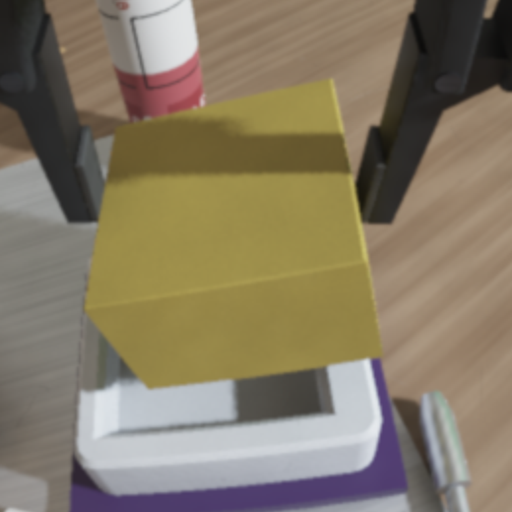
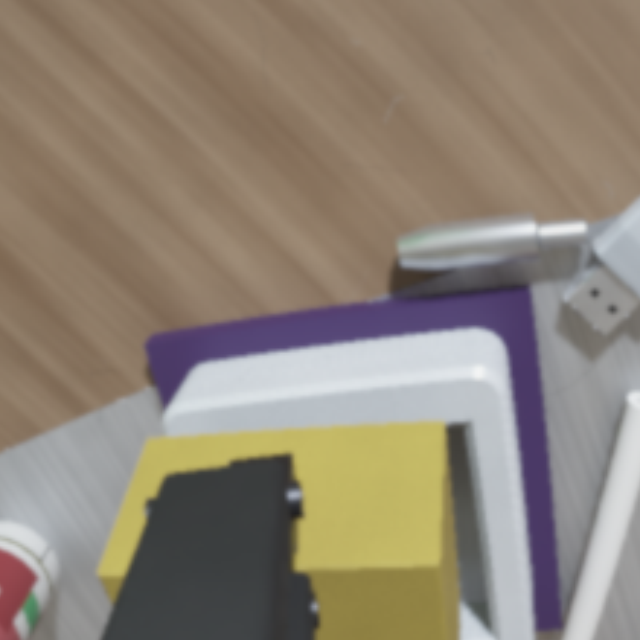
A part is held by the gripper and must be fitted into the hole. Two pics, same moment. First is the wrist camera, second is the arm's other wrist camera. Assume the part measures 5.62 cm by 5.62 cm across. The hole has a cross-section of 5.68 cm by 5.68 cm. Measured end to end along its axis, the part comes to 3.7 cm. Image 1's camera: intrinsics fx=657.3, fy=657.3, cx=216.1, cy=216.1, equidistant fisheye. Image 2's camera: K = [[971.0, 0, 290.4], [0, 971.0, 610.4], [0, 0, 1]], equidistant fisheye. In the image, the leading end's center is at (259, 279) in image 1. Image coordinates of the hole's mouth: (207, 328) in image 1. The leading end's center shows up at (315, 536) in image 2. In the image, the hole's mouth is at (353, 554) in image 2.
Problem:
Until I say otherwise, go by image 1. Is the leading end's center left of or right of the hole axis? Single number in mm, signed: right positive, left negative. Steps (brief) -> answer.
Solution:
Leading end at (259, 279), hole at (207, 328)
Gap along the axis ≈ 15.2 mm
Pushed straight in, it lands at (263, 313)
Its miss has a component of 57.9 px right
Scale that way ≈ 3.67 px/mm
Offset = 57.9 / 3.67 = 15.8 mm
Answer: +15.8
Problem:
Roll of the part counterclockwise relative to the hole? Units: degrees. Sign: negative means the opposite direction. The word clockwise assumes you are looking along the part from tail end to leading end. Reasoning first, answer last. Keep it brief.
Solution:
Across its leading end, its midline runs from (156, 296) to (367, 260)
Matched to the hole, that would run from (156, 302) to (366, 254)
So it's rolled about 4° clockwise
Answer: -4
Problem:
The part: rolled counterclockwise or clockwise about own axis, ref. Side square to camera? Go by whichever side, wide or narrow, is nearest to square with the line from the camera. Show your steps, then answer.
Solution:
Across its leading end, its midline runs from (156, 296) to (367, 260)
Square to the camera, that would run from (158, 320) to (359, 237)
So it's rolled about 16° clockwise
Answer: clockwise
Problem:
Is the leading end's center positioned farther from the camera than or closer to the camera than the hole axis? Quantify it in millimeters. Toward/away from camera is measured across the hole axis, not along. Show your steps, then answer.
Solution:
Image 1: leading end at (259, 279), hole at (207, 328)
Image 2: leading end at (315, 536), hole at (353, 554)
Let g be the gap along the axis, d the offset away from image 1's camera, and s the offset to the right in image 1
s ≈ 15.8 mm
In image 1 it looks 9.1 mm out along the axis: 0.57 g + 0.82 d - 0.06 s = 9.1
In image 2 it looks -8.3 mm across the axis (right is positive): -0.91 d - 0.42 s = -8.3
Solving: g = 15.0 mm, d = 1.8 mm
Answer: farther, 1.8 mm
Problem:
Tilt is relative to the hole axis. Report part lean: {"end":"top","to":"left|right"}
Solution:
{"end":"top","to":"left"}
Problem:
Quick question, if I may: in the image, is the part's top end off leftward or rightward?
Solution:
It is off 10° leftward.
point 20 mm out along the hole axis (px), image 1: (196, 284)
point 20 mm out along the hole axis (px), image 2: (341, 610)
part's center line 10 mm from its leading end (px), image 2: (310, 571)
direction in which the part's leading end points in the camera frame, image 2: [0.13, -0.75, 0.65]
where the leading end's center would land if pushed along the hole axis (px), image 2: (327, 496)
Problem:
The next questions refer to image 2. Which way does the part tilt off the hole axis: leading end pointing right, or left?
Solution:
left
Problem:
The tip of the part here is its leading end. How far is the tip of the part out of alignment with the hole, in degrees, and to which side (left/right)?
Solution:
4 degrees, left
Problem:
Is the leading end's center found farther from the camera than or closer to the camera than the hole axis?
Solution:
closer
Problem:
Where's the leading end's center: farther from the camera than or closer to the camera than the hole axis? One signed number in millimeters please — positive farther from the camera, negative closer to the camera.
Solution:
-13.3
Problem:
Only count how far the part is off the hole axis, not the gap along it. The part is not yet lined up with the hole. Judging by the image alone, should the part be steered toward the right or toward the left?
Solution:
Toward the right
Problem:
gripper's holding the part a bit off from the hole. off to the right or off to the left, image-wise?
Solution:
to the left
